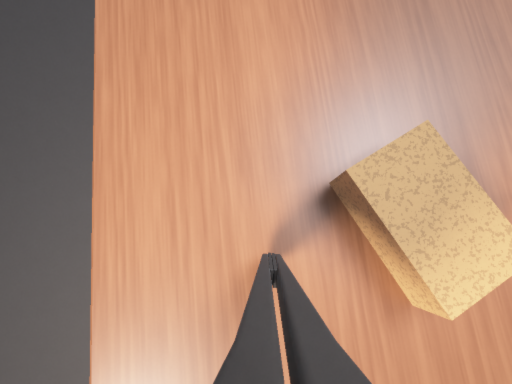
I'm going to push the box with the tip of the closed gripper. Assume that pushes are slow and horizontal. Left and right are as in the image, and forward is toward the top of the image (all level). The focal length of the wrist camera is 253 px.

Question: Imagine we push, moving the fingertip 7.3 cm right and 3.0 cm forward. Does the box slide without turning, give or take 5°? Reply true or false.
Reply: false

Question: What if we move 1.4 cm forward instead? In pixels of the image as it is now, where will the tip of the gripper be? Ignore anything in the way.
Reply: [271, 233]

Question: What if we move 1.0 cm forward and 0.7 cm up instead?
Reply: [271, 241]
